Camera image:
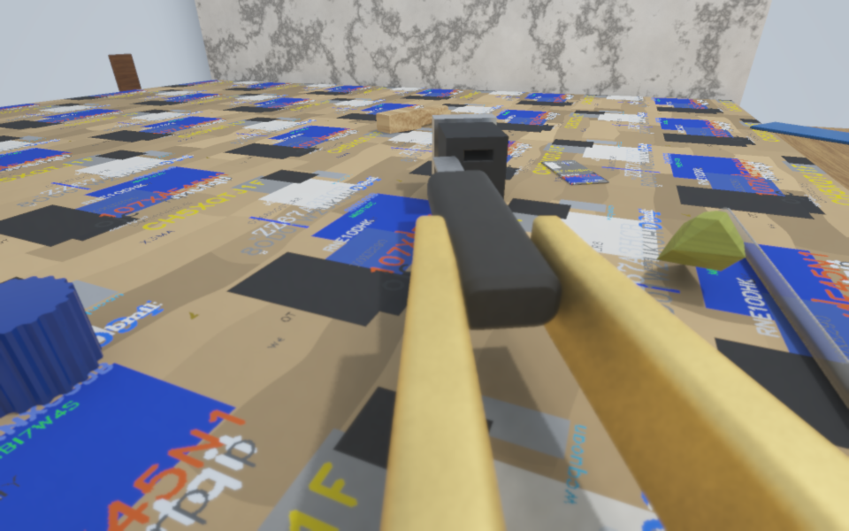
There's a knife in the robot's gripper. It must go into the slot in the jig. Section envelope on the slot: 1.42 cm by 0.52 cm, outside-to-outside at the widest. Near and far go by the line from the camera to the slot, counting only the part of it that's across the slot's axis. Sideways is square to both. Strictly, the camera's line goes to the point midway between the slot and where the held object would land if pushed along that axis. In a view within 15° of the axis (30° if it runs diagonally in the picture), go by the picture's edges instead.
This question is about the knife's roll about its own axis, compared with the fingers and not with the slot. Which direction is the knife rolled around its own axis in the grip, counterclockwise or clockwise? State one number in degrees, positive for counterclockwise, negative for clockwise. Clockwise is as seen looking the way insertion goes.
3
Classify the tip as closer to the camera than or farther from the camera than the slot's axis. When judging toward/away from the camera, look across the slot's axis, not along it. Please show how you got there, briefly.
Tip at (444, 157), slot at (478, 155)
Gap along the axis ≈ 9.6 mm
Pushed straight in, it lands at (441, 152)
Its miss has a component of 22.0 px closer to the camera
Scale that way ≈ 2.0 px/mm
Offset = 22.0 / 2.0 = 11.0 mm
So: closer
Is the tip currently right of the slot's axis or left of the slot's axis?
left
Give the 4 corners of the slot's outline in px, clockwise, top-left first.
(464, 150), (493, 149), (492, 160), (464, 161)
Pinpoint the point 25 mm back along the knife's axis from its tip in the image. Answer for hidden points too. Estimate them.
(450, 172)
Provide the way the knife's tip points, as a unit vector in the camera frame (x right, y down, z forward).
[-0.07, -0.47, 0.88]
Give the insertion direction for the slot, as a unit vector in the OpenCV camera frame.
[-0.07, -0.47, 0.88]
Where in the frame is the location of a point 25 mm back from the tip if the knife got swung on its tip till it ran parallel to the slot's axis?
(450, 173)
